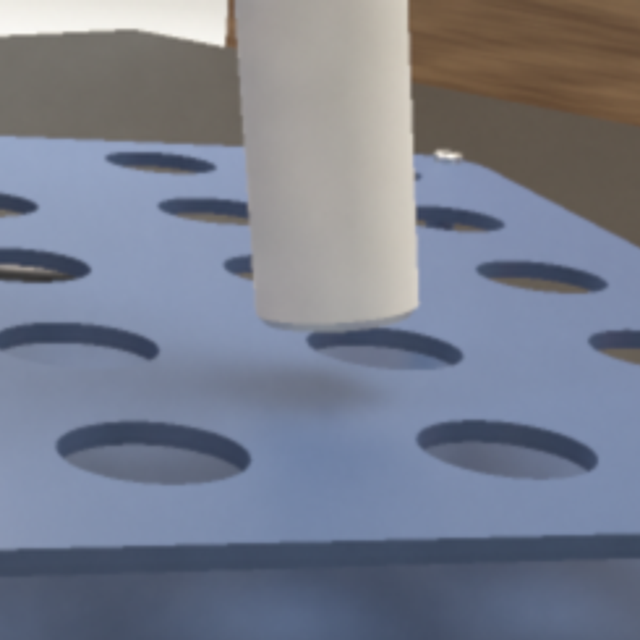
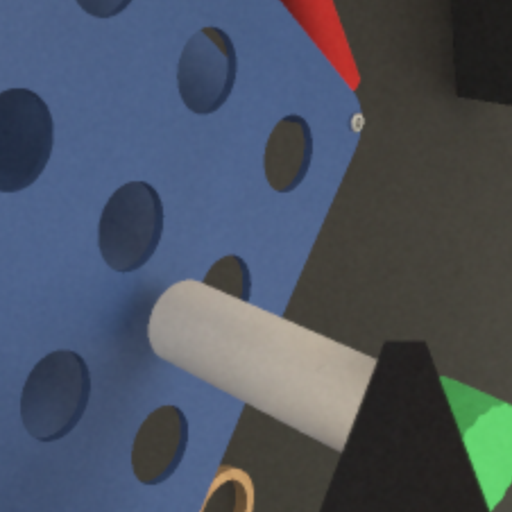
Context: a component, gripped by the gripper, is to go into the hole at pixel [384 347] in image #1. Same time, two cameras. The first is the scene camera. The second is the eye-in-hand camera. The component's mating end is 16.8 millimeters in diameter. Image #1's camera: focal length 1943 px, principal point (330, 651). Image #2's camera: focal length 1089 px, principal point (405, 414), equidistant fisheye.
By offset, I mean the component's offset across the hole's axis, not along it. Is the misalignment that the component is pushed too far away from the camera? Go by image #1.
No

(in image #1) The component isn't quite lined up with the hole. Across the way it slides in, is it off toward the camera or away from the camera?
toward

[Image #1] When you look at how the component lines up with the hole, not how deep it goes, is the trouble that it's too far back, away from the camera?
No

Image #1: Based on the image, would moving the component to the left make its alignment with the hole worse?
Yes

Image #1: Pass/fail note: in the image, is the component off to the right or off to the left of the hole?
Off to the left

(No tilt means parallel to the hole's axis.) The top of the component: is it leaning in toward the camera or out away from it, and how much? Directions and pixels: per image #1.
Out away from the camera, 3 degrees

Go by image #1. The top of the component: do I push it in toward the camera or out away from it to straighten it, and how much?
In toward the camera, 3 degrees

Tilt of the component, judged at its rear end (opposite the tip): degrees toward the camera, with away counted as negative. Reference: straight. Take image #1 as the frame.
-3°

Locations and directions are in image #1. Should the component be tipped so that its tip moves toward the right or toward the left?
Its tip should move toward the left.
